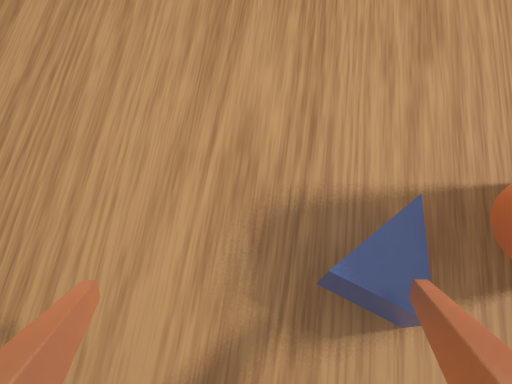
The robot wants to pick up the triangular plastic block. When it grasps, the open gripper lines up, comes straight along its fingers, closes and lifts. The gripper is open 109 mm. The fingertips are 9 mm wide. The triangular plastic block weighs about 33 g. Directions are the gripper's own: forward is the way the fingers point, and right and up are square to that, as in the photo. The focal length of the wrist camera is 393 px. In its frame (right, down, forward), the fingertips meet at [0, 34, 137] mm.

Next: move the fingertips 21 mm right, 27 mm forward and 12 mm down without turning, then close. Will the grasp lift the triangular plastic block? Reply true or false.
true

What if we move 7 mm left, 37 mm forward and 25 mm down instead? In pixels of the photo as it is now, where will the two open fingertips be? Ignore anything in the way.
[122, 282] and [357, 281]
